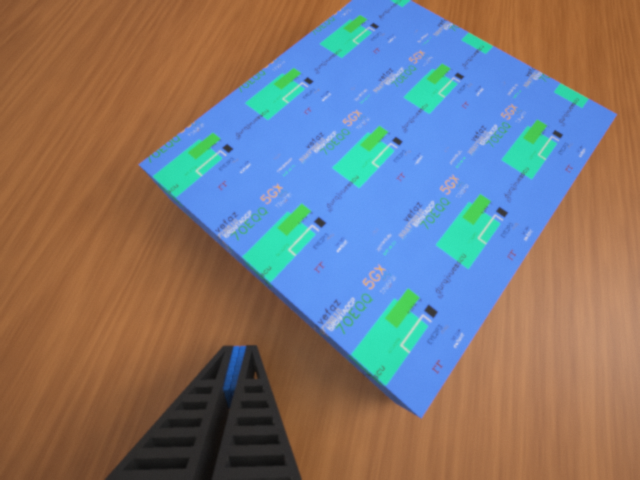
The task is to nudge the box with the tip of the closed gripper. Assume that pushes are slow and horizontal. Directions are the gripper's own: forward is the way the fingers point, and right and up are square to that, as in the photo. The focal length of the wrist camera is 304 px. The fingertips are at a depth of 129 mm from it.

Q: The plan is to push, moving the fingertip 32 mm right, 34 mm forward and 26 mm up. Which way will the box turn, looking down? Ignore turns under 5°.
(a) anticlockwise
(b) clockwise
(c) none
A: c

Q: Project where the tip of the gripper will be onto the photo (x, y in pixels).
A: (315, 260)

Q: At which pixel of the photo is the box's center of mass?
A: (384, 159)

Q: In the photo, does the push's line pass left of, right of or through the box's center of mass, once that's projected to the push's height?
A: Through it

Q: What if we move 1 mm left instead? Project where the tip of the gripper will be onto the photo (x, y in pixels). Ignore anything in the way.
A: (239, 355)

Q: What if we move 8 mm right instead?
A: (260, 355)

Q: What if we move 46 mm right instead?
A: (348, 354)
